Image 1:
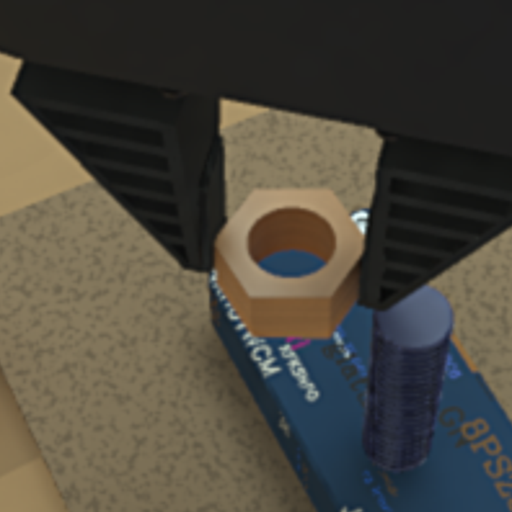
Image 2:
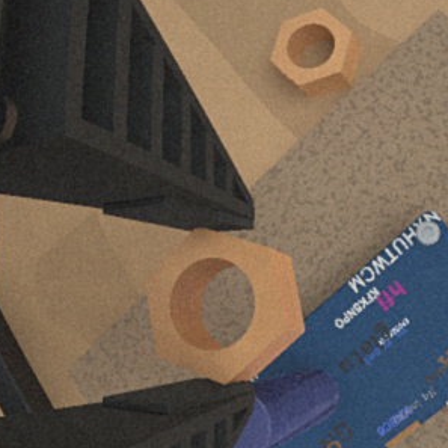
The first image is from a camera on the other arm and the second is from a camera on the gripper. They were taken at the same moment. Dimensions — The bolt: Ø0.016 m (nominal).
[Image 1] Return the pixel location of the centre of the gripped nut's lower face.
(292, 284)
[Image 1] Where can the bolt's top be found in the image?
(414, 315)
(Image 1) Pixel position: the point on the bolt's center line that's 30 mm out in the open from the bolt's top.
(426, 227)
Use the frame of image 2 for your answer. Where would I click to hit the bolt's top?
(235, 426)
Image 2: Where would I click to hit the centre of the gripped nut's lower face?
(238, 307)
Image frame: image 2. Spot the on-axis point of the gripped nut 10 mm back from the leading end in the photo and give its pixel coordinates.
(218, 305)
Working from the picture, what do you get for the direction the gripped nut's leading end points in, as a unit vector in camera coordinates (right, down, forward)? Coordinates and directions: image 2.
[0.40, 0.05, 0.91]
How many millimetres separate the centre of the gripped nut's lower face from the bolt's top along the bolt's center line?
1.1 mm
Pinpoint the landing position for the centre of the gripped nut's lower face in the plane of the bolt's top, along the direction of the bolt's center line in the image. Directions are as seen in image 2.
(240, 307)
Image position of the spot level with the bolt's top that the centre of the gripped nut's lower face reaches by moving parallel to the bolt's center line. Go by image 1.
(292, 287)
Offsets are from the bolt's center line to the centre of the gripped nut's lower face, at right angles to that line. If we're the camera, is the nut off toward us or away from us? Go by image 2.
toward us
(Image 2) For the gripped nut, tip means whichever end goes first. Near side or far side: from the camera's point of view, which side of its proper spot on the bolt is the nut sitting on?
Near side
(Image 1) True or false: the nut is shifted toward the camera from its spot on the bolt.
False
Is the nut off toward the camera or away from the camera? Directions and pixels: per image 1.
away from the camera
